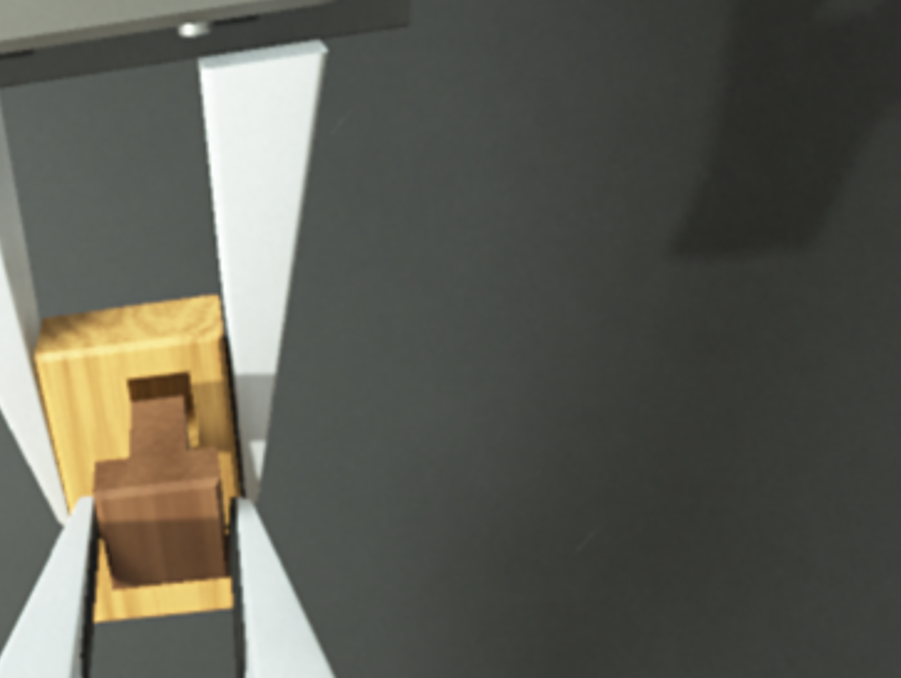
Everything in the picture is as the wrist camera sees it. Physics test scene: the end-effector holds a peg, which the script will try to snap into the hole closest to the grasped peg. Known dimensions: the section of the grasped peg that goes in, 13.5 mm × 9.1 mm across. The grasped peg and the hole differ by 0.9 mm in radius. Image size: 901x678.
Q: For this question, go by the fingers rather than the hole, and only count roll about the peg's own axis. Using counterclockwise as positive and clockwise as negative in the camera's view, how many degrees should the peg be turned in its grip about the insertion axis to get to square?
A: -8°

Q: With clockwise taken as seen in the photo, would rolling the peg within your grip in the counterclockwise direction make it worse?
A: Yes
